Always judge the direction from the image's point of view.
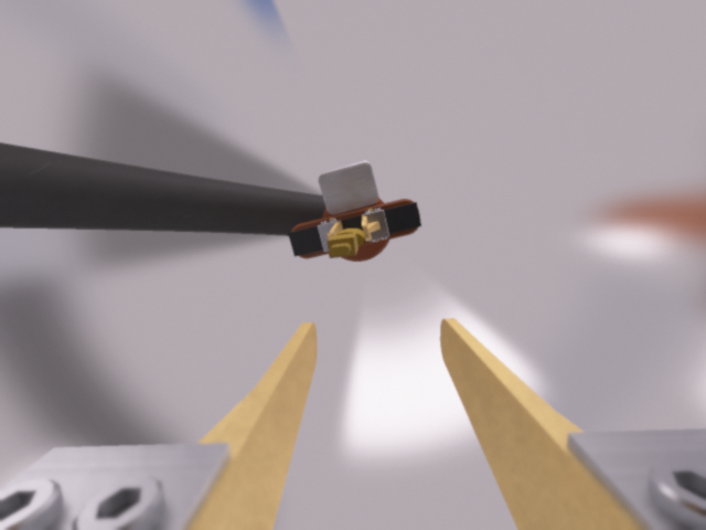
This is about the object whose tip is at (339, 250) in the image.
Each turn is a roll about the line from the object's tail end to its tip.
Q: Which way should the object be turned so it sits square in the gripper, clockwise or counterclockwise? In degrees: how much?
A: 6° counterclockwise
